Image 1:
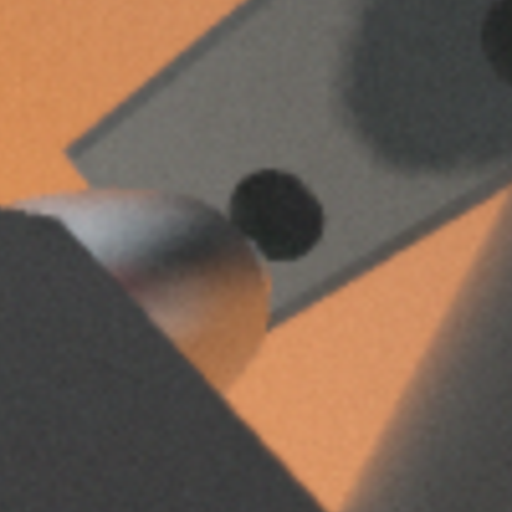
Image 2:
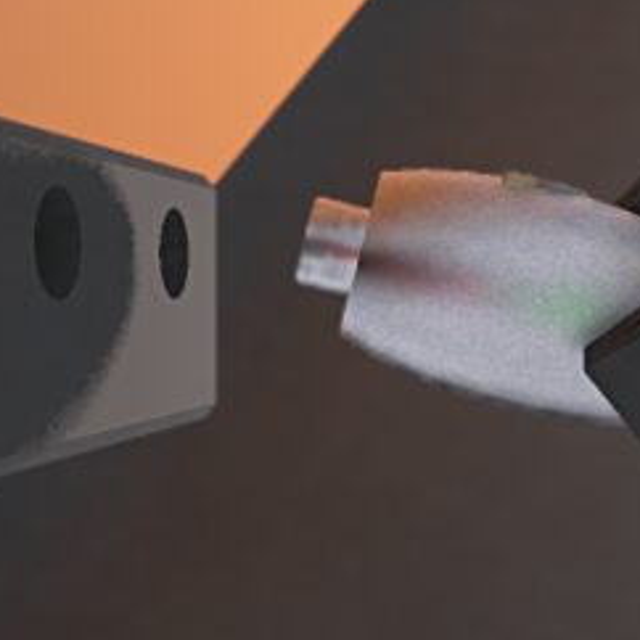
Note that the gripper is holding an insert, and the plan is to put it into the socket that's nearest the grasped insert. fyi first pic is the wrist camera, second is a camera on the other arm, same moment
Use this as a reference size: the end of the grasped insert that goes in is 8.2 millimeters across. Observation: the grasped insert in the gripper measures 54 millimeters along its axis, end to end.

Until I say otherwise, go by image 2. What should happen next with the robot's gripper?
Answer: Tilt the insert's back end 15 deg toward the top of the picture and 10 deg to the near side, pivoting on its tip. Shift the insert 1.2 mm toward the bottom of the picture and 0.6 mm to the far side. Then guide it straight in.
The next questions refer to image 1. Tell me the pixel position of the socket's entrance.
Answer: (275, 216)
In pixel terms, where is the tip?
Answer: (231, 275)
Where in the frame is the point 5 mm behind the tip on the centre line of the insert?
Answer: (189, 290)
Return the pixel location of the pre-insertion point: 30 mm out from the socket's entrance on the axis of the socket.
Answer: (121, 351)
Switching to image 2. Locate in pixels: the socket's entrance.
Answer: (174, 253)
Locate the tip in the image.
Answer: (306, 239)
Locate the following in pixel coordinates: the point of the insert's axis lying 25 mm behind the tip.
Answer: (566, 307)
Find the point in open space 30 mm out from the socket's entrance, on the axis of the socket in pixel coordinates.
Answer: (492, 252)
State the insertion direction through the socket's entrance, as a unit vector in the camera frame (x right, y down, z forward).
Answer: [-0.99, 0.00, 0.10]
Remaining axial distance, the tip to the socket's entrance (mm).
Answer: 12.8 mm
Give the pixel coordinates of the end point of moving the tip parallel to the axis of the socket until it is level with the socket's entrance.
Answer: (172, 240)
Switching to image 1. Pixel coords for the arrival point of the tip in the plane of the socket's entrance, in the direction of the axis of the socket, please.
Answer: (289, 223)
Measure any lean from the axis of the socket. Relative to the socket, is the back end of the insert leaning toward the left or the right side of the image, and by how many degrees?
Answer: Toward the left side, 18 degrees
